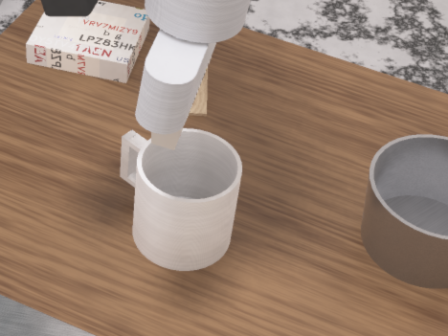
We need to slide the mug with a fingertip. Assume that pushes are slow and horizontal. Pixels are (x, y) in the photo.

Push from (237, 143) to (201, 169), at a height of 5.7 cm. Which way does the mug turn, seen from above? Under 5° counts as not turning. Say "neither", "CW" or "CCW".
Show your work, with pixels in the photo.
In the photo, it goes mostly left.
The center of mass is at (179, 201). Projected to the push's height, it's at (181, 181).
The push's line passes through the center of mass.
Pushing left, through the center of mass, slides it with almost no turn.
Answer: neither
